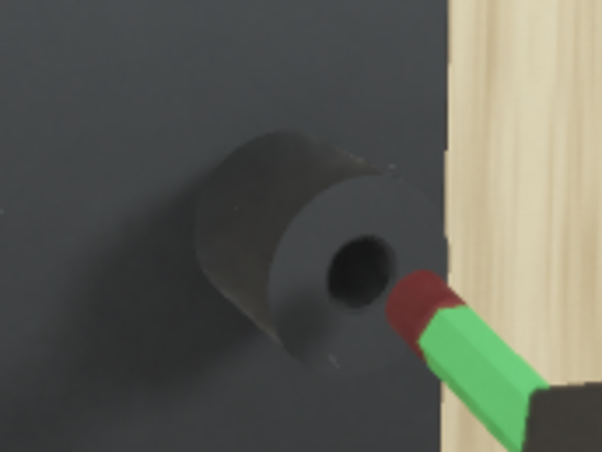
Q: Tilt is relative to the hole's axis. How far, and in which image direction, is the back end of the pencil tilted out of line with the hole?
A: 2° to the right
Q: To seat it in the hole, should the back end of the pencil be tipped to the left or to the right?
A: left
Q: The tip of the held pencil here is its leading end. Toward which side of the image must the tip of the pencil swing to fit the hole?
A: Right
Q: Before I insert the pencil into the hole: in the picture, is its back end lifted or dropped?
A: Dropped
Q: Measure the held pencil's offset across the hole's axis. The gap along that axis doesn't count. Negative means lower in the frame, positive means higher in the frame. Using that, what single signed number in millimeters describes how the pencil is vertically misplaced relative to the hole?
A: +1 mm
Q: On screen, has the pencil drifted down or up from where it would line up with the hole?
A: Up
